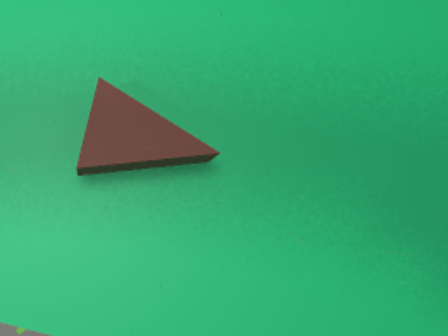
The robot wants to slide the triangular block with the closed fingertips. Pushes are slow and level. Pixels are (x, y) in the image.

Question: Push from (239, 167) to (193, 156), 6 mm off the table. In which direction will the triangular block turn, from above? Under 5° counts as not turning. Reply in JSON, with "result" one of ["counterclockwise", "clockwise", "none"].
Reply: {"result": "none"}
